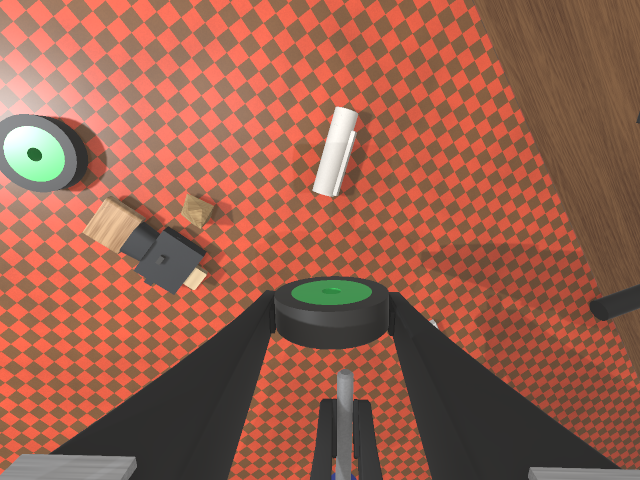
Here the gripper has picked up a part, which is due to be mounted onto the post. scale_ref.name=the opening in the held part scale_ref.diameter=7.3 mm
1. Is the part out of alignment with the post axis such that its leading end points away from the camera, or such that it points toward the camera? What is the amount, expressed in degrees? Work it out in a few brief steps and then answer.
If it were straight, the part would be seen about 66° from end-on
It's seen about 67° from end-on
Its back end leans 67 - 66 = 1° away from the camera, so its leading end points toward the camera
Answer: toward, 1°
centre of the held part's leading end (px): [332, 323]
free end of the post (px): [345, 371]
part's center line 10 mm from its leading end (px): [331, 298]
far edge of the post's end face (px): [345, 368]
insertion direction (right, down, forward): [-0.01, 0.98, 0.19]
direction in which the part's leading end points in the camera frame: [0.02, 0.99, 0.17]
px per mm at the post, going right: 2.6

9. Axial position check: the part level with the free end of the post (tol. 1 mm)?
no
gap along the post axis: 20.1 mm
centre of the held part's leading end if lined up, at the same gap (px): [346, 322]
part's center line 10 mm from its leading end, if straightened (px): [332, 298]
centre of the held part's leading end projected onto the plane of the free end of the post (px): [331, 373]
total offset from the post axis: 5.5 mm
